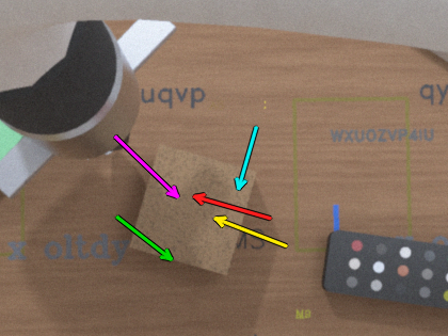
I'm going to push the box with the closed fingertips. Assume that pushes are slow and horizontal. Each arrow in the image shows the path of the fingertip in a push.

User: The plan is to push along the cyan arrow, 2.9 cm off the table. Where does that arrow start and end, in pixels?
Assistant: From (256, 127) to (238, 188)

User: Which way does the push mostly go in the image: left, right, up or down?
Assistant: down

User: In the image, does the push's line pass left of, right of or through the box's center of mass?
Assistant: Right of it

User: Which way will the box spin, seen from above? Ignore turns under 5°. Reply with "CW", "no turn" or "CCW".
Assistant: CW
